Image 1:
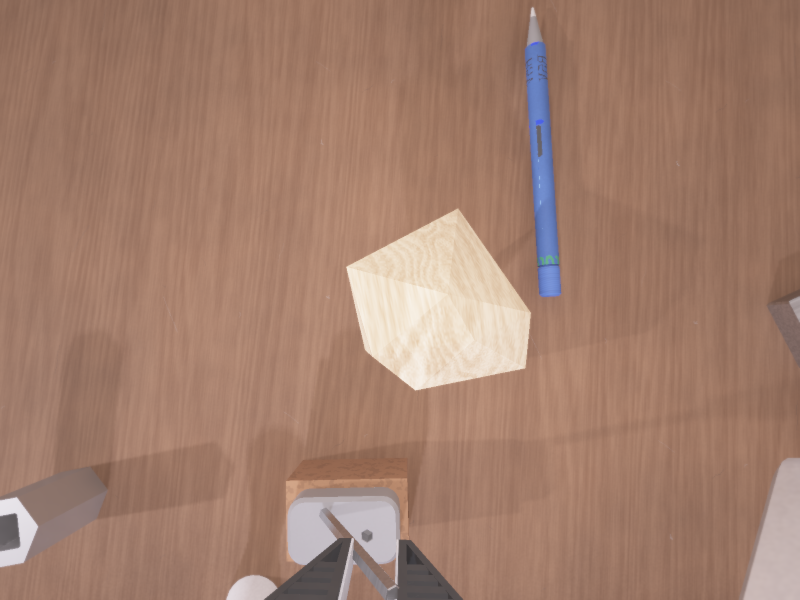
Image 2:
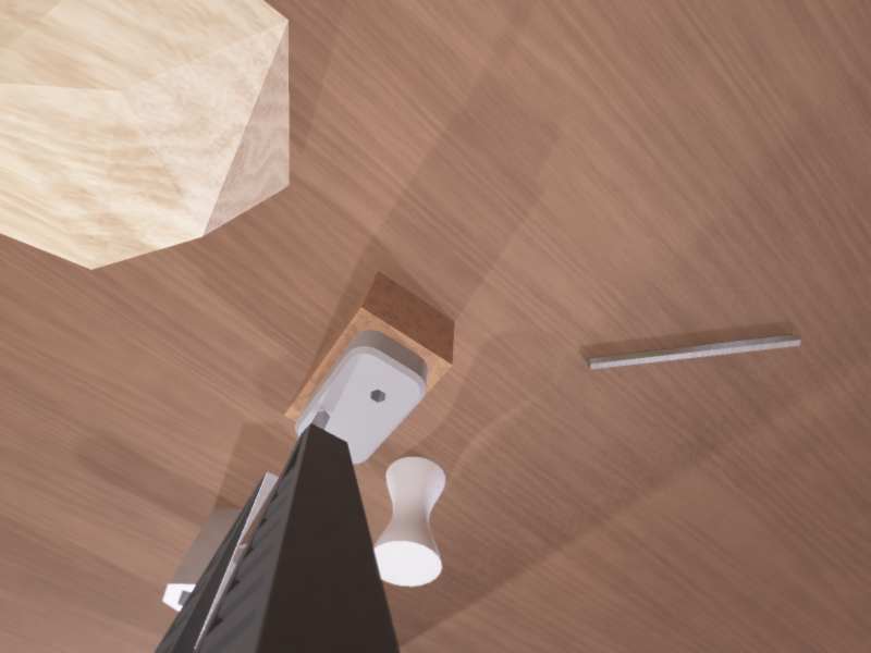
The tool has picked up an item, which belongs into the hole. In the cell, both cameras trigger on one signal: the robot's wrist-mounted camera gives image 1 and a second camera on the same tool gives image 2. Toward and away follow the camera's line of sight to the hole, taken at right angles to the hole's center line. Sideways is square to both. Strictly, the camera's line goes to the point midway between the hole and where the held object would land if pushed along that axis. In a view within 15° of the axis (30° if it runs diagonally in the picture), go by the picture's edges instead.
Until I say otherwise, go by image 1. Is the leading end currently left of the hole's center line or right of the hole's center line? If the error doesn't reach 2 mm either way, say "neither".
Left
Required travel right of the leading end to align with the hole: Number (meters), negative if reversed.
0.018
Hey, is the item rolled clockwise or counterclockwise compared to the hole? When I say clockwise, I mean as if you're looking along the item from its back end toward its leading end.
Clockwise
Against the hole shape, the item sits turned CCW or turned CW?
CW
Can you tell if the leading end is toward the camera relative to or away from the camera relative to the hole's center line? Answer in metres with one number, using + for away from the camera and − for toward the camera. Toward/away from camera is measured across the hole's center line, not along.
-0.003
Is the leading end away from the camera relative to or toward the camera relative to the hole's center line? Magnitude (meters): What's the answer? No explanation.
Toward, 0.003 m
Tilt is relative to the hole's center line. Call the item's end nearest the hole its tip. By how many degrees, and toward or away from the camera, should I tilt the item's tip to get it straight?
15 degrees, toward the camera.
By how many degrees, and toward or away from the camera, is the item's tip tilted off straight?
15 degrees, away from the camera.
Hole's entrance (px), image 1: [367, 535]
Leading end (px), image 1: [324, 513]
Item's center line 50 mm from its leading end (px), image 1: [369, 567]
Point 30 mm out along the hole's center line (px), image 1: [356, 586]
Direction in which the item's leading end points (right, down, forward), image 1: [-0.41, 0.19, 0.89]
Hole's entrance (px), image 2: [377, 396]
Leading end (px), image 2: [322, 417]
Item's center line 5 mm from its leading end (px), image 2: [319, 422]
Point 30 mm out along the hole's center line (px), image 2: [353, 482]
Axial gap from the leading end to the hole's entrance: 0.001 m
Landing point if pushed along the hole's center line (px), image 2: [323, 415]
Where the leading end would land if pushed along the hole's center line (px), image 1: [325, 512]
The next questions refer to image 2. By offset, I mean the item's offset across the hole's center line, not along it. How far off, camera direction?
13 mm too far from the camera.
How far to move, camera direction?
13 mm toward the camera.
